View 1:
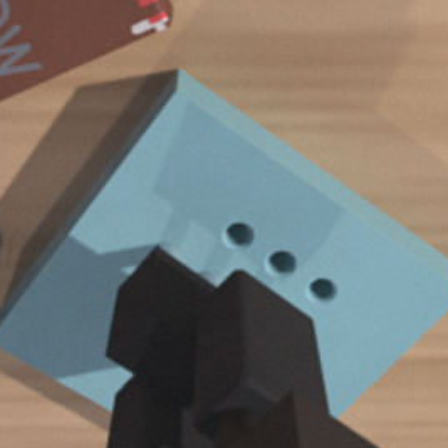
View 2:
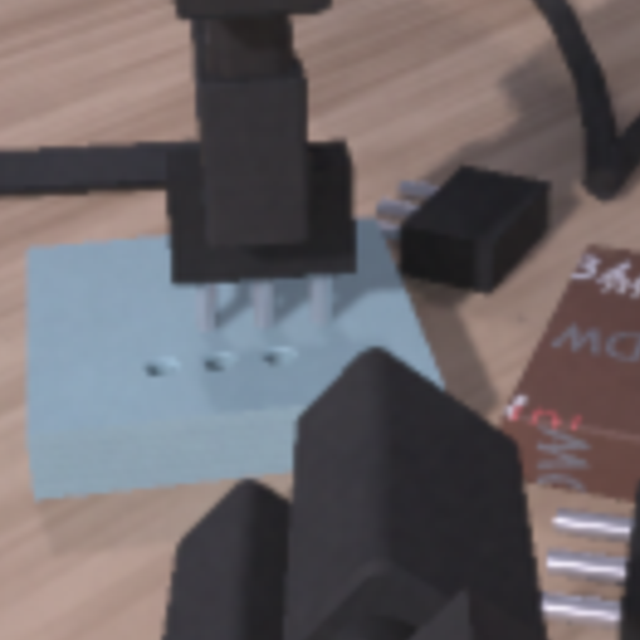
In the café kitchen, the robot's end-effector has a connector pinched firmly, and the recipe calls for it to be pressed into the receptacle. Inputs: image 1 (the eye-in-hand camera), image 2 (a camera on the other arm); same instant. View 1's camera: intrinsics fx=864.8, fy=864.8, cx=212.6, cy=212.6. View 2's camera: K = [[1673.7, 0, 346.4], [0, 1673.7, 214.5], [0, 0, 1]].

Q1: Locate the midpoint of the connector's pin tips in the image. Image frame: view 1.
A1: (208, 280)

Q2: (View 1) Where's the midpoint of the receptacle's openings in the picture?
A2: (280, 263)

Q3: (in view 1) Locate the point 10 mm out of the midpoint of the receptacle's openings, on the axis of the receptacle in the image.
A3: (285, 299)

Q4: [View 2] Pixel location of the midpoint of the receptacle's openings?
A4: (221, 361)

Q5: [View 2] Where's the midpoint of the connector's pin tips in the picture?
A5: (264, 323)

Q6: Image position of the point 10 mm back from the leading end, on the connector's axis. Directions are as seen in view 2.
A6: (262, 260)

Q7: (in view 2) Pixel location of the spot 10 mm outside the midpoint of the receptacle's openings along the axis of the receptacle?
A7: (217, 296)

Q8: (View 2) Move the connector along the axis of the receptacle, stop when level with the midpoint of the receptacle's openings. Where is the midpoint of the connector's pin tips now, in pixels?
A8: (265, 324)

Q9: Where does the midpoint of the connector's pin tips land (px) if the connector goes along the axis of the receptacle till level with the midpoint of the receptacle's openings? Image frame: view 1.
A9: (208, 279)

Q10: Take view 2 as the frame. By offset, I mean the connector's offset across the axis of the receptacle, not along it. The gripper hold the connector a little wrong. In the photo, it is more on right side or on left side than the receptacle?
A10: Right side

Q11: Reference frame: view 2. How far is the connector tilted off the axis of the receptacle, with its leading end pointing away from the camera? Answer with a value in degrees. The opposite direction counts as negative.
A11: 0.0

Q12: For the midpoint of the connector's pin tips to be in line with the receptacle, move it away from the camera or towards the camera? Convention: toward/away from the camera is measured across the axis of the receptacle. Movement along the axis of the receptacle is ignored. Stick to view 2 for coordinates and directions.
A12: towards

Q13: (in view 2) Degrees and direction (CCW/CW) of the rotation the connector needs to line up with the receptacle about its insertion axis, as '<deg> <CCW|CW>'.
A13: 2.7 CCW

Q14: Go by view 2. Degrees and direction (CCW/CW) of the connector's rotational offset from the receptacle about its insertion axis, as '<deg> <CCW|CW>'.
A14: 2.7 CW
